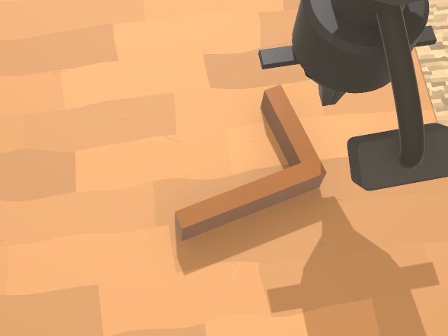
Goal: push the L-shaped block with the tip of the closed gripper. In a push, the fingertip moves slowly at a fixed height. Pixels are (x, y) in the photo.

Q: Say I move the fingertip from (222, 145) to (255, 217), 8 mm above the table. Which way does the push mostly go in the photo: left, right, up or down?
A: down

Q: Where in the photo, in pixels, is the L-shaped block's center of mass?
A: (263, 173)

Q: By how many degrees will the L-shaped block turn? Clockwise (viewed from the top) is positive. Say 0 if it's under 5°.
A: -15
